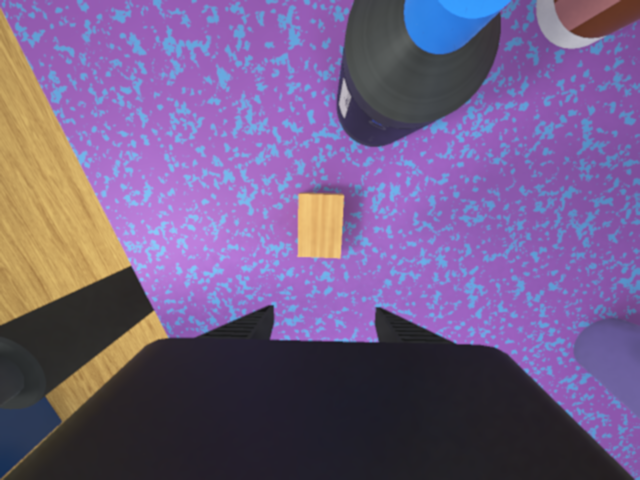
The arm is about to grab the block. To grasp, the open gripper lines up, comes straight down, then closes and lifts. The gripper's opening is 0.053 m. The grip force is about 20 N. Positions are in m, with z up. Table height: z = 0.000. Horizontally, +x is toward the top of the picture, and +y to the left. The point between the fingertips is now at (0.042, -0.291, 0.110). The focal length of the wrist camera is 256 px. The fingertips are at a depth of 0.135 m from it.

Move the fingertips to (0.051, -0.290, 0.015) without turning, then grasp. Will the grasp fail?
No

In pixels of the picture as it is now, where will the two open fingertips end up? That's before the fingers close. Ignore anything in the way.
(294, 248) and (354, 249)

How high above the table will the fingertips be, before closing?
0.015 m

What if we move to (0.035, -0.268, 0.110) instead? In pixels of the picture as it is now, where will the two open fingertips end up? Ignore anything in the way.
(232, 324) and (330, 326)

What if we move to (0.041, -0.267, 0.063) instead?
(253, 280) and (328, 281)

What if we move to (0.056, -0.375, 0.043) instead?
(400, 253) and (471, 254)

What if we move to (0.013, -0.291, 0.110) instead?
(276, 360) and (372, 362)

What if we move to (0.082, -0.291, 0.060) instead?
(286, 223) and (364, 224)

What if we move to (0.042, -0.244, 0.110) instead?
(187, 312) and (286, 314)

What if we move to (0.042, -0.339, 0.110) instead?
(366, 314) and (468, 316)

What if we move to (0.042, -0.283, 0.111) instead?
(259, 314) and (360, 317)
